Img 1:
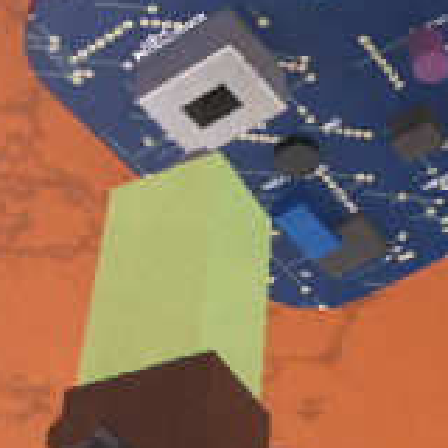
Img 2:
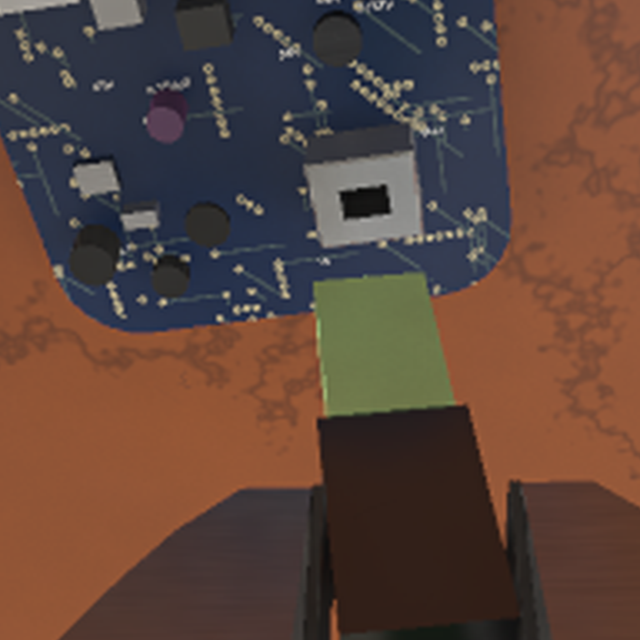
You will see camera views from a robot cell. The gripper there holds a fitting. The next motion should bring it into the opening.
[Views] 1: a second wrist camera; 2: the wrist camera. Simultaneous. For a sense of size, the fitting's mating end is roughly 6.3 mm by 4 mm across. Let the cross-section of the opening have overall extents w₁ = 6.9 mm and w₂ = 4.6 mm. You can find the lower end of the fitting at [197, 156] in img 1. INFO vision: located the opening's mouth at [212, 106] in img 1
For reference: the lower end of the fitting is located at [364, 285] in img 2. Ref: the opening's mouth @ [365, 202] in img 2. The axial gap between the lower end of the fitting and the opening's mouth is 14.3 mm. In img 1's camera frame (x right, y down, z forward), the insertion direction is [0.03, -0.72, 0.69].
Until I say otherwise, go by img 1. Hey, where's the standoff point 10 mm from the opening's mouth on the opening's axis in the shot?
[213, 156]

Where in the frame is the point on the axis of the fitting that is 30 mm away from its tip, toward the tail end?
[173, 359]

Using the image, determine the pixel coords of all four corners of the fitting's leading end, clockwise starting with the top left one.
[179, 155], [205, 146], [215, 158], [189, 167]

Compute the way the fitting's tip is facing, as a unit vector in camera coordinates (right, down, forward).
[0.11, -0.76, 0.64]

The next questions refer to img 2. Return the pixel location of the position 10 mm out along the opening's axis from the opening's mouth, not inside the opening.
[364, 240]

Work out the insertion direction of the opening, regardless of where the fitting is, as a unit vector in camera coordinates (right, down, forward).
[0.00, -0.72, 0.69]

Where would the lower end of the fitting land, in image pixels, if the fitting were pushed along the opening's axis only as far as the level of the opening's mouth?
[365, 230]

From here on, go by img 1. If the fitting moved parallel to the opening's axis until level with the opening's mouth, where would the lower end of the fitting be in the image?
[196, 83]

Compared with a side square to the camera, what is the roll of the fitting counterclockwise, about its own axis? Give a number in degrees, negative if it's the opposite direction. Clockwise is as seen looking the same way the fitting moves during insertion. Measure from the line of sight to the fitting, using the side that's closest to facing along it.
34.7

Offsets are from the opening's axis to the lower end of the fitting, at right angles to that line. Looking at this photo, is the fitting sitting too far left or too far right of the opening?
It's sitting too far left.

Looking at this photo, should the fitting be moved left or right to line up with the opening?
It should be moved right.

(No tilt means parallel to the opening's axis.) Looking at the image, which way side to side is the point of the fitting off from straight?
Right

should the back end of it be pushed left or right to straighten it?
right

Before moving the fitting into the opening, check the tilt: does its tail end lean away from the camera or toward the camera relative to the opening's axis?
Away

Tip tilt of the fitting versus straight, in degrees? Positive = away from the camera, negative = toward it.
-3.4°

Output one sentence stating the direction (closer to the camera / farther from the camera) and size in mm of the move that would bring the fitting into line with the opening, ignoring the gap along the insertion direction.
Move it 4 mm farther from the camera.

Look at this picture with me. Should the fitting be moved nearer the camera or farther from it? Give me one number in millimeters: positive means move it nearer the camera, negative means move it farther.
-4 mm
